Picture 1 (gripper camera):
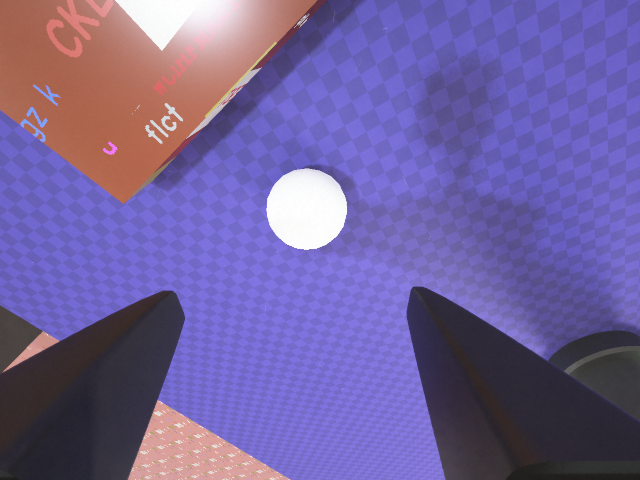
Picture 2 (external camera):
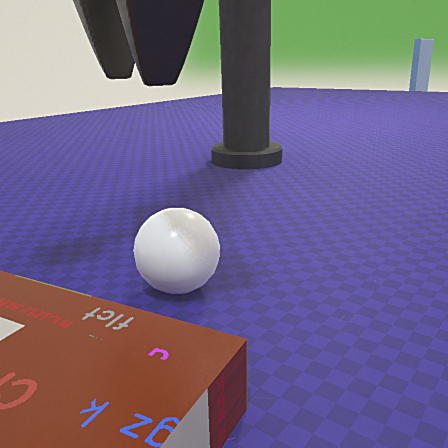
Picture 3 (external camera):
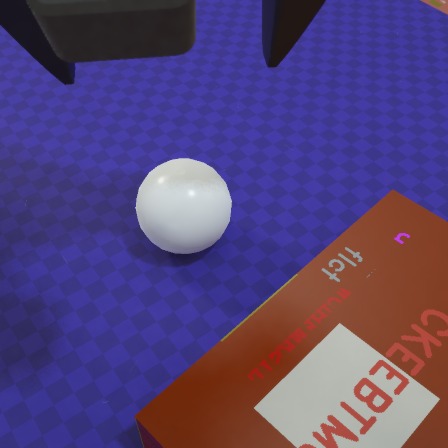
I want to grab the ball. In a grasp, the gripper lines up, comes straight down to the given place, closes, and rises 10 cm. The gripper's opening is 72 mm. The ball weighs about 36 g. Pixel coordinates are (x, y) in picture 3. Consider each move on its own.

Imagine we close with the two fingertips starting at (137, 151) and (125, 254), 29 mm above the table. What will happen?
It slips out as the fingers close.

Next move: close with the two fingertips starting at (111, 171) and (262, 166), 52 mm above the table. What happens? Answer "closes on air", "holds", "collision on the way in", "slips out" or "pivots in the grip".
closes on air
